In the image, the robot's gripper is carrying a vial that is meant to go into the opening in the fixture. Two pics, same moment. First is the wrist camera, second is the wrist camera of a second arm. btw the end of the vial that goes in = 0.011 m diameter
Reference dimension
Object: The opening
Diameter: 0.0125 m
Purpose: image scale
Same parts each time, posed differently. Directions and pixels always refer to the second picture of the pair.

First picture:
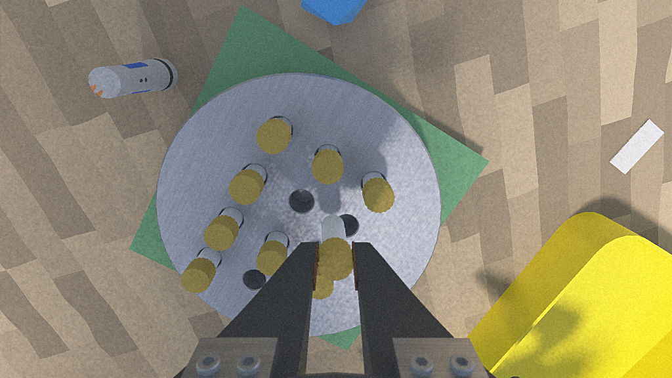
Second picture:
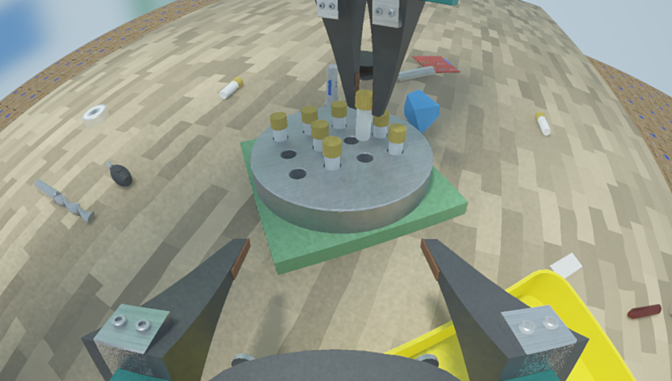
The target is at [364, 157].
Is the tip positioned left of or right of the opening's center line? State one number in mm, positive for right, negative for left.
-2.6
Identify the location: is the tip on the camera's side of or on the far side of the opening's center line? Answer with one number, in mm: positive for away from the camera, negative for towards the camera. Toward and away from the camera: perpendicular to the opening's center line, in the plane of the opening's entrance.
9.2

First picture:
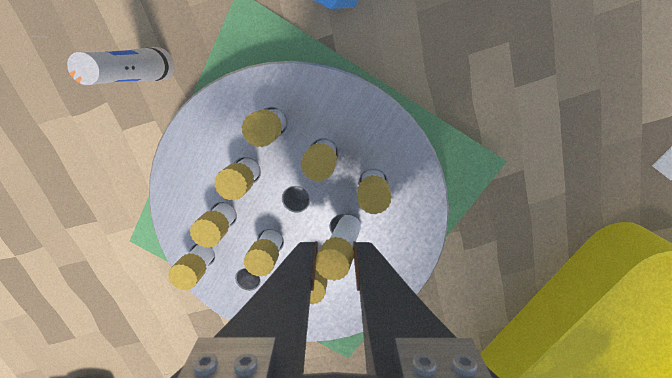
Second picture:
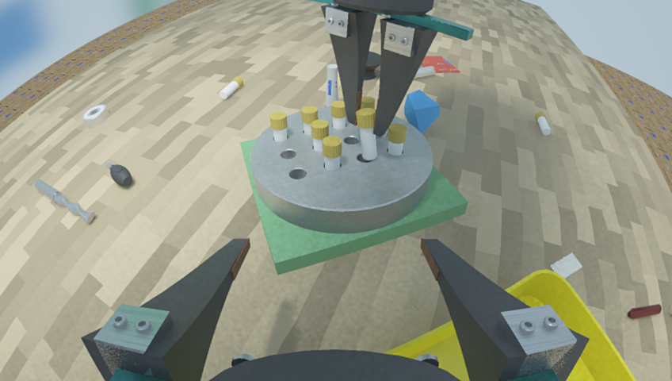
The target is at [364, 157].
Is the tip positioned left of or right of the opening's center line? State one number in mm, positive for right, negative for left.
3.5
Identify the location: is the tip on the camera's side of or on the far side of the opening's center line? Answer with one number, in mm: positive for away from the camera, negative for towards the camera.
-0.3

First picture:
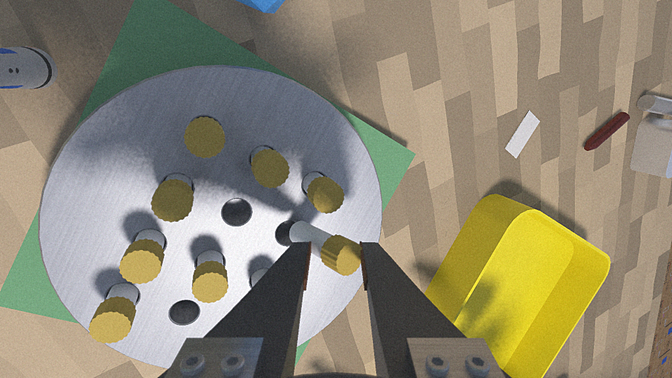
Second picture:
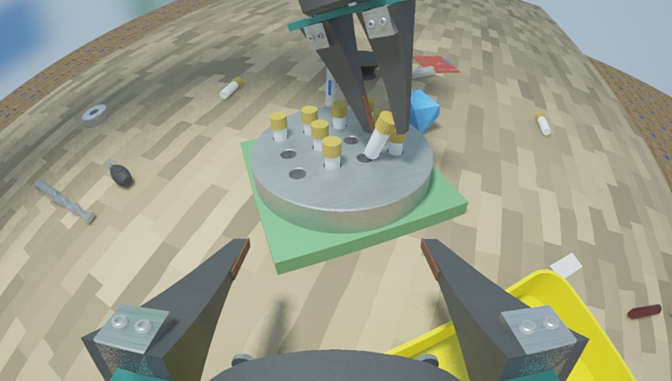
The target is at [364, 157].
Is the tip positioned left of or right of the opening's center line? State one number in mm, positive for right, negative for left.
4.3
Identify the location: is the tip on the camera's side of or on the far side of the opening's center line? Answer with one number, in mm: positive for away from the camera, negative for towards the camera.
-0.4

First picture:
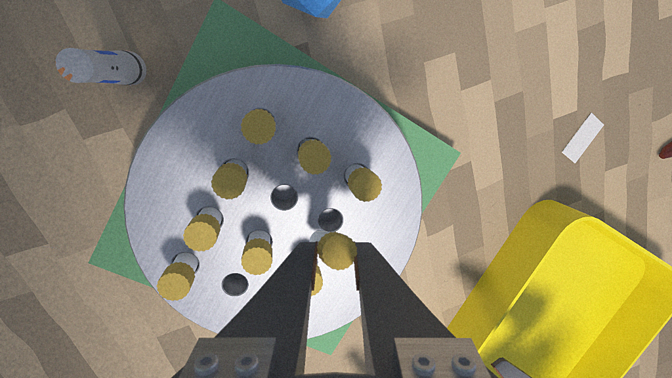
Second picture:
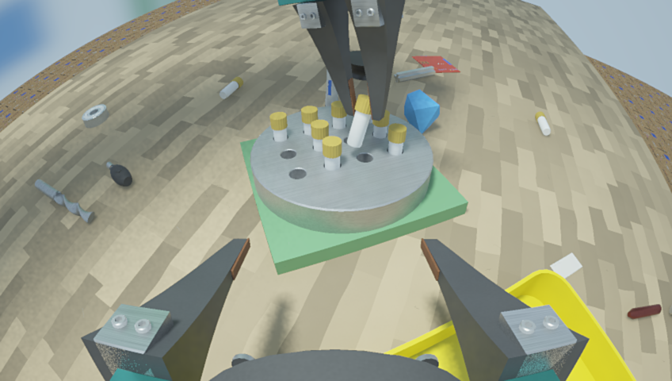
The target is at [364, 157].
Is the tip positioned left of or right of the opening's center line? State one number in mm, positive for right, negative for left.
-8.7
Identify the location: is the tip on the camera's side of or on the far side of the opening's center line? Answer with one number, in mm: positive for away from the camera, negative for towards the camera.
-1.0

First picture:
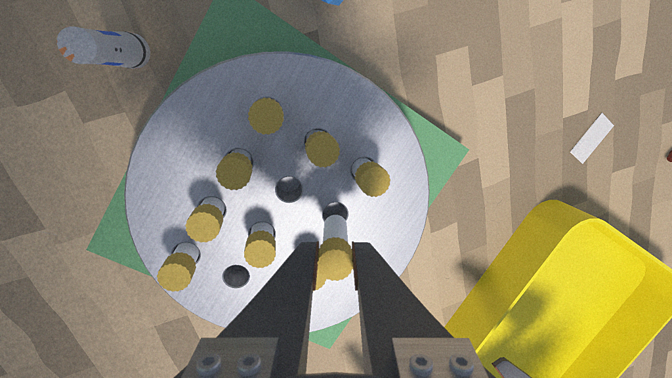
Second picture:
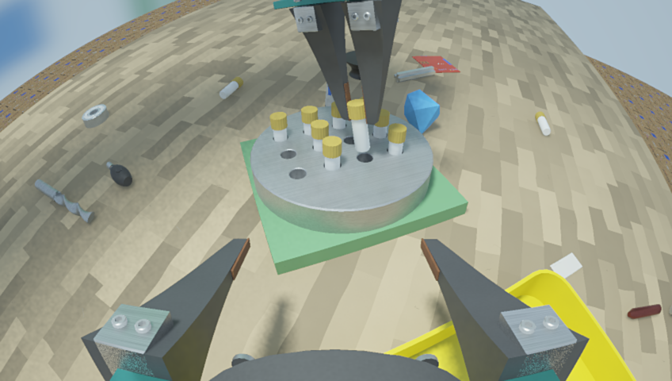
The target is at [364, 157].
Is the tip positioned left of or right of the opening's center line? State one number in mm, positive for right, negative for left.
-2.0
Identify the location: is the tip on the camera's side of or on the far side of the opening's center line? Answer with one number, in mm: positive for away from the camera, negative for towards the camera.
-0.9
